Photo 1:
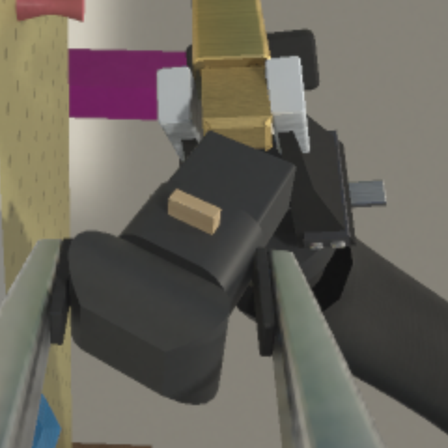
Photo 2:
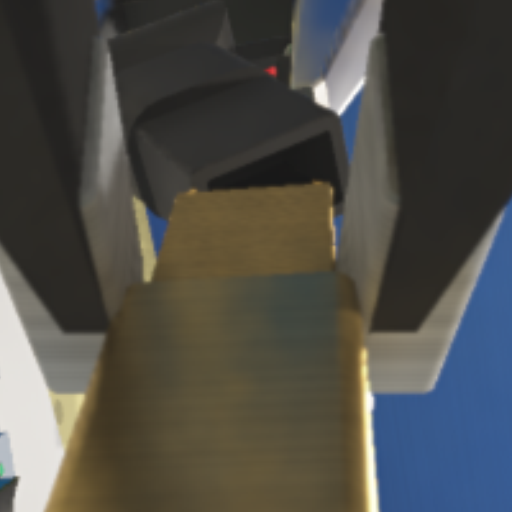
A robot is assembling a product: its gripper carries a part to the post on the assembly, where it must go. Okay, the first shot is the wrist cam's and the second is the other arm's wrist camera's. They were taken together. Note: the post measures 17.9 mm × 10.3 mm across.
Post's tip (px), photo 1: (237, 137)
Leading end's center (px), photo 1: (248, 169)
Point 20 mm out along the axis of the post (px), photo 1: (242, 188)
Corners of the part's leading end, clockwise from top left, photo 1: (208, 128), (297, 164), (288, 211), (203, 174)
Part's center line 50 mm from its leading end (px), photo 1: (141, 321)
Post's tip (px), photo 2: (257, 222)
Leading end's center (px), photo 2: (277, 191)
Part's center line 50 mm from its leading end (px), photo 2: (149, 98)
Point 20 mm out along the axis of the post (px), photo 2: (264, 162)
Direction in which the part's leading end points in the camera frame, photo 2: [0.41, 0.37, -0.83]
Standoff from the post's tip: 16.9 mm
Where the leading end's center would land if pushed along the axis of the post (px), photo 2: (273, 245)
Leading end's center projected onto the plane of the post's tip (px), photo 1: (243, 127)
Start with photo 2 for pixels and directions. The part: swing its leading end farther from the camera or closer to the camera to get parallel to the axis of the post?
Farther
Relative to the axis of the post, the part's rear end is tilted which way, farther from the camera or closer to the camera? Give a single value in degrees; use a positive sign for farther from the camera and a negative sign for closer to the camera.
+4.1
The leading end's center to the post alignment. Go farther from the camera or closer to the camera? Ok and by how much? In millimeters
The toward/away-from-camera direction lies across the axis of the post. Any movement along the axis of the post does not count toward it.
Closer, 2.8 mm
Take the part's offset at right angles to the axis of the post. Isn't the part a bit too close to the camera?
No
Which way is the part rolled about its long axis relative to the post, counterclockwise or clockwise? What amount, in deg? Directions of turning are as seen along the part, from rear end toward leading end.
Clockwise, 8.2 degrees
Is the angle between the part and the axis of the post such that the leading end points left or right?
Right
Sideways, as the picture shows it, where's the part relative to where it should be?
Too far right
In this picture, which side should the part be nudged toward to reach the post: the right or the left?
It should be nudged toward the left.
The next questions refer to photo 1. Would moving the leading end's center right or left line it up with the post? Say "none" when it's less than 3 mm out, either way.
none
